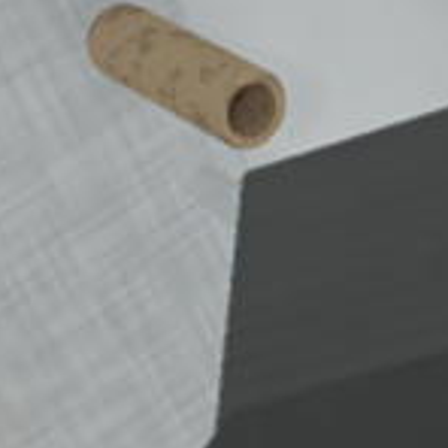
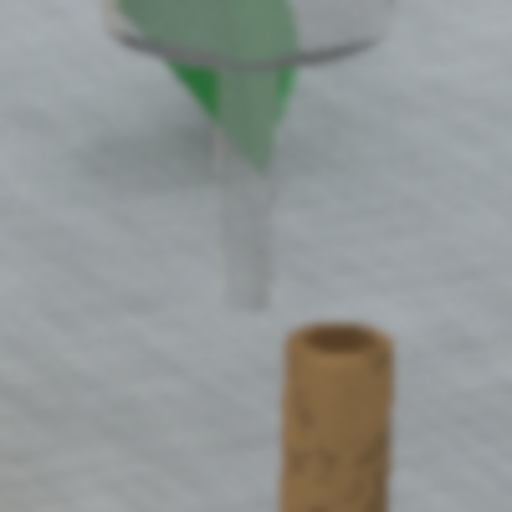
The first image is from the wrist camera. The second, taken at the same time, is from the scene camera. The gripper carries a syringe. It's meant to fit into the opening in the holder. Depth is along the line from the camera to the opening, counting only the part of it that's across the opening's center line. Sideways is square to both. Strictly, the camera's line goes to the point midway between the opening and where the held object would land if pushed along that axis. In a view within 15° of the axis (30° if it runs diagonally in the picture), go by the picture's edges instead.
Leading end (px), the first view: (203, 184)
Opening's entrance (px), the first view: (251, 110)
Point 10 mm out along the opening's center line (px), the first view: (302, 137)
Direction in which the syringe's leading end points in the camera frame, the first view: [-0.60, -0.36, 0.71]
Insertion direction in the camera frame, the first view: [-0.57, -0.34, 0.74]
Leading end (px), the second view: (247, 302)
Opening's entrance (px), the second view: (339, 340)
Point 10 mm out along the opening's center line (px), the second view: (343, 222)
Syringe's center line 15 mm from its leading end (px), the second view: (248, 129)
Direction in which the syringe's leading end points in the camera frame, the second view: [0.01, 0.92, 0.38]
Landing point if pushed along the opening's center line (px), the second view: (246, 312)
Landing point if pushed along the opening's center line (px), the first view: (199, 182)

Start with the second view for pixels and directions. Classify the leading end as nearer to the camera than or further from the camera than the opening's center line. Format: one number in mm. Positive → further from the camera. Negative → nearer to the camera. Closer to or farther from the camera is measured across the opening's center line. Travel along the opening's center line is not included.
5.3

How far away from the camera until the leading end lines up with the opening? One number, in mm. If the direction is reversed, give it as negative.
-5.3

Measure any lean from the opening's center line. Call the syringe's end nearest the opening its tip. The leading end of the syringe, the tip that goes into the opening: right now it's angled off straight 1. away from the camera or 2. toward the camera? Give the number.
1

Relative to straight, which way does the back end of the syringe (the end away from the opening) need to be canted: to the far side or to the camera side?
Far side
